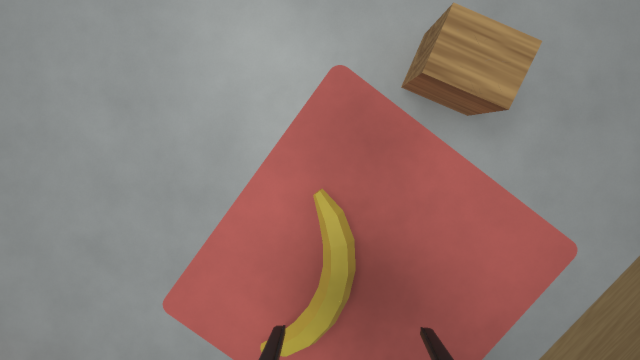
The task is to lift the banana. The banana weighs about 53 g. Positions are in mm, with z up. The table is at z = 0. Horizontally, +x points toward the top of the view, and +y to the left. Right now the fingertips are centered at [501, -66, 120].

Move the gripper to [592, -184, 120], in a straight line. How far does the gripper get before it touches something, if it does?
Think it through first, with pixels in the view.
Path of the gripper's tip: [352, 329] to [629, 137]
Height above the table: 120 mm to 120 mm
Nothing is in the way.
Answer: All the way

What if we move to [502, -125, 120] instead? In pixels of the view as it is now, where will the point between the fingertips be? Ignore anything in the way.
[478, 330]

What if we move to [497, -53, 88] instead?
[325, 304]

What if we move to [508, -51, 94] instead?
[322, 290]
